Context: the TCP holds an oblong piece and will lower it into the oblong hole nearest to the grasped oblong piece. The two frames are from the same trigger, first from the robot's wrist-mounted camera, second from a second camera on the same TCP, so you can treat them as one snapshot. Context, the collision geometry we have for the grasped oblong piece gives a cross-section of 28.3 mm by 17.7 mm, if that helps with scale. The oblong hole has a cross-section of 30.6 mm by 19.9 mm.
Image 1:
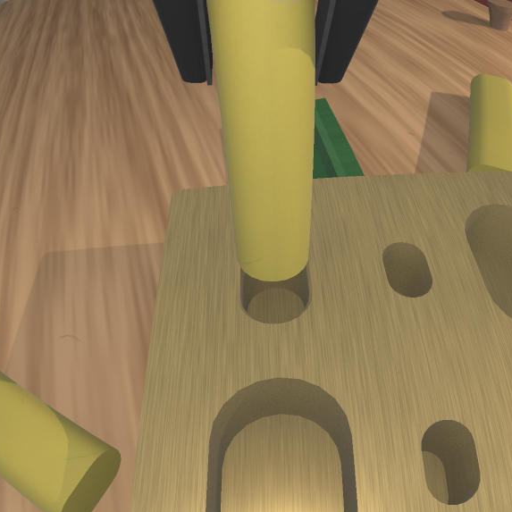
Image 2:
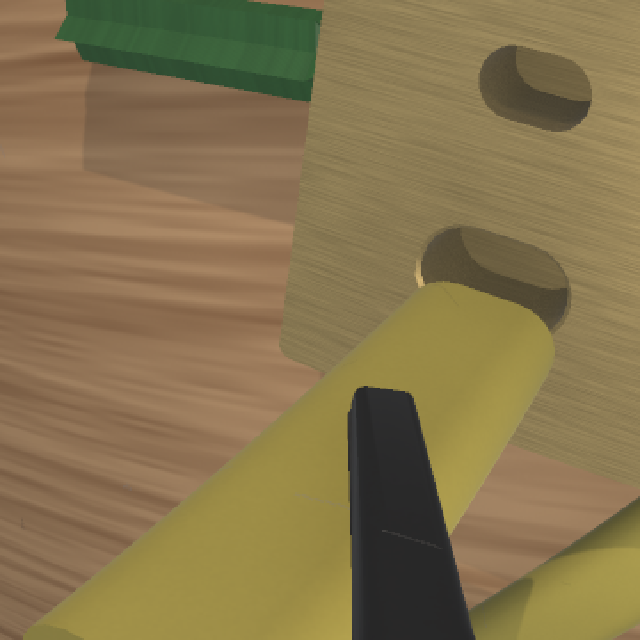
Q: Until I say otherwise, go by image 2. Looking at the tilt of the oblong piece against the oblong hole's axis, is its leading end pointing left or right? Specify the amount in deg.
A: 0°
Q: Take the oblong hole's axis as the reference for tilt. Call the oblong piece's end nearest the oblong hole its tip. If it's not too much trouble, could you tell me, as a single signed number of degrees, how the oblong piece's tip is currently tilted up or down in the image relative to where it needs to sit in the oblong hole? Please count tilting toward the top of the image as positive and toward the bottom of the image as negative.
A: -2°
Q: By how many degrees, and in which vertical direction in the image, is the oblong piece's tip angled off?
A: 2° down
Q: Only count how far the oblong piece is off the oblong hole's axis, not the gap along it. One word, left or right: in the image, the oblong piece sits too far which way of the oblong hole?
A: right
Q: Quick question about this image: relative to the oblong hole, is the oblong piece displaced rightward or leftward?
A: It's displaced rightward.
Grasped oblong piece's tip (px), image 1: [271, 237]
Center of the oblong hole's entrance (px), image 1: [273, 277]
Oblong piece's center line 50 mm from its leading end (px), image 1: [263, 49]
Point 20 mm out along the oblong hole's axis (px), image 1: [270, 229]
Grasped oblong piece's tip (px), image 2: [476, 337]
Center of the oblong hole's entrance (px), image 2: [491, 284]
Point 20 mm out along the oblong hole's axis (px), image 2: [456, 329]
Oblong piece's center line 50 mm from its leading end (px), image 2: [349, 491]
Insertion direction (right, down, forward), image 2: [0.47, -0.22, 0.86]
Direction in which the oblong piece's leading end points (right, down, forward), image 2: [0.47, -0.19, 0.86]
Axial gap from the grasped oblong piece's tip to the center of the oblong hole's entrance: 21 mm
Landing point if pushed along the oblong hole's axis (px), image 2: [511, 290]
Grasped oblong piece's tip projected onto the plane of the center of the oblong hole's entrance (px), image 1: [275, 288]
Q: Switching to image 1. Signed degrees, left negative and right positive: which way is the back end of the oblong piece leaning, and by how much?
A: +2°
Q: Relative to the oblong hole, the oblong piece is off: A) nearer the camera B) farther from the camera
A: A
